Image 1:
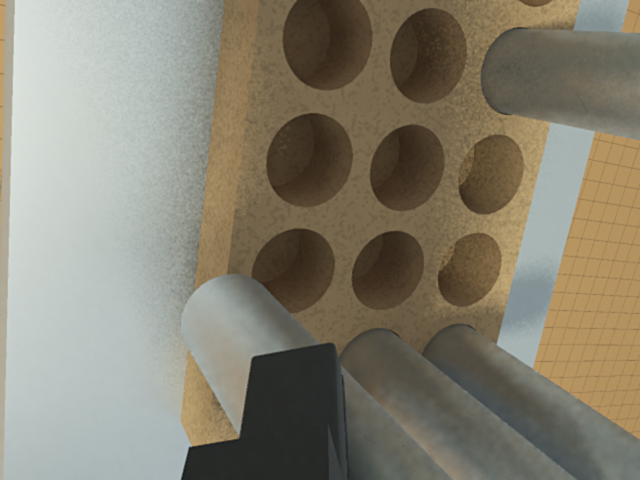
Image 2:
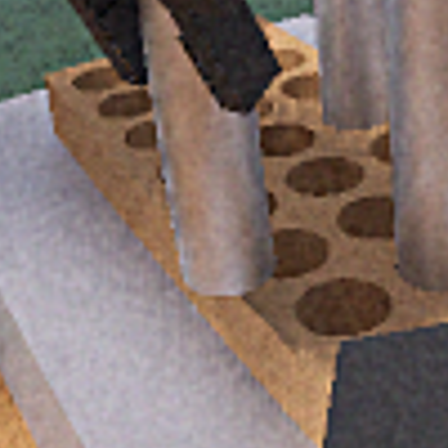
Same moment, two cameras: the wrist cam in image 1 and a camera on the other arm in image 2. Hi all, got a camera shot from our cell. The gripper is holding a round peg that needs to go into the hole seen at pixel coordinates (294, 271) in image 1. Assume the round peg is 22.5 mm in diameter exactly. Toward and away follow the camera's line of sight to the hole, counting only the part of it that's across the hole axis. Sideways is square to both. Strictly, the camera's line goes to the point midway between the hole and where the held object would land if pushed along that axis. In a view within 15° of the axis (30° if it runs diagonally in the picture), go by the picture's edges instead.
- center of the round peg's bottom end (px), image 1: [228, 318]
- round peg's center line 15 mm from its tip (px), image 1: [249, 346]
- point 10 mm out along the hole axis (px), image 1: [310, 286]
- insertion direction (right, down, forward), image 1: [-0.43, -0.30, 0.85]
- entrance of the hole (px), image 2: [285, 252]
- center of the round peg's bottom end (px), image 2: [229, 269]
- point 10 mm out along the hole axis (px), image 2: [281, 219]
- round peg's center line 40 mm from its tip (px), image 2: [206, 117]
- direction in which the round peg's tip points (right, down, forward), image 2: [0.02, 0.87, 0.49]
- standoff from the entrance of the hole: 7.6 mm
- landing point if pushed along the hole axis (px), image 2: [233, 295]
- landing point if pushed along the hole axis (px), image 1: [218, 306]
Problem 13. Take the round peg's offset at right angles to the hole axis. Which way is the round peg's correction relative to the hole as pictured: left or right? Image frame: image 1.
Right
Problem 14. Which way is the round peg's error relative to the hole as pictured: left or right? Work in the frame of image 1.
Left
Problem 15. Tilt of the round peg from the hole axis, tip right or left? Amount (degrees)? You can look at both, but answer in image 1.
0°
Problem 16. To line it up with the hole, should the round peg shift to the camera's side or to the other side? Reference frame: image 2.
the other side
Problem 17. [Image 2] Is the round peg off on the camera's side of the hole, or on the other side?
the camera's side
